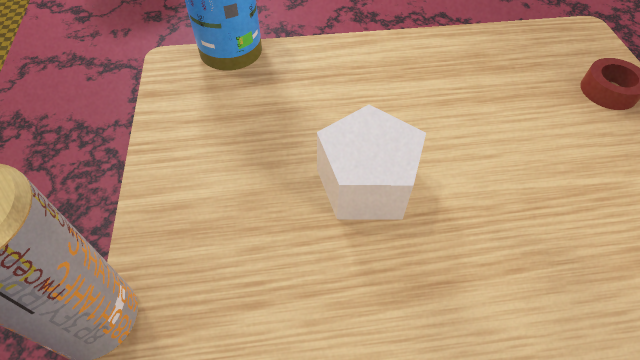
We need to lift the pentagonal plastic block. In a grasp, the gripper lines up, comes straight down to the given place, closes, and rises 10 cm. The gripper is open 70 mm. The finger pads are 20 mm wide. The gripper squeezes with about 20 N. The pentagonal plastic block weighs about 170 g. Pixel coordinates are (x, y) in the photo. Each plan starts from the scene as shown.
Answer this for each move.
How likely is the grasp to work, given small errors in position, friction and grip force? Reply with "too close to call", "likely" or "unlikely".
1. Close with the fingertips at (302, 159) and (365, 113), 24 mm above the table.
too close to call
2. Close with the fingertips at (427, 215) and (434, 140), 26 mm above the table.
unlikely
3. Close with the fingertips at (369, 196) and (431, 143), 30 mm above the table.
unlikely
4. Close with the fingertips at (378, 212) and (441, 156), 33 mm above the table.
unlikely
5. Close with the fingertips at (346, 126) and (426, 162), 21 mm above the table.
likely
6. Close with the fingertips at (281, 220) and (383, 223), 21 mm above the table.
unlikely
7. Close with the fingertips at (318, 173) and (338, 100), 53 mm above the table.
unlikely
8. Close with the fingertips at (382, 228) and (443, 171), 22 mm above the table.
unlikely
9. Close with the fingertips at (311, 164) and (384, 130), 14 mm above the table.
likely
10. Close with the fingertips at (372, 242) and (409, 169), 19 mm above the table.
unlikely
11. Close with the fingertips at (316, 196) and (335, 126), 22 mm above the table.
unlikely
